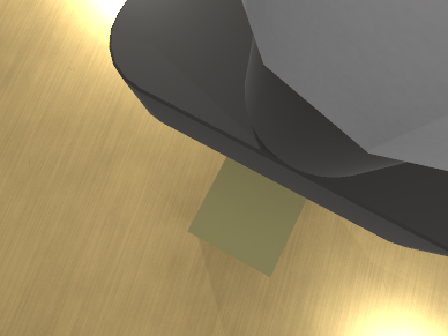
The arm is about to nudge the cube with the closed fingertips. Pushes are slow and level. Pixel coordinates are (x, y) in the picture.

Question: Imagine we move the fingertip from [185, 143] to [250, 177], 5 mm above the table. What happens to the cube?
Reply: It slides, and turns clockwise by about 35° (seen from above).
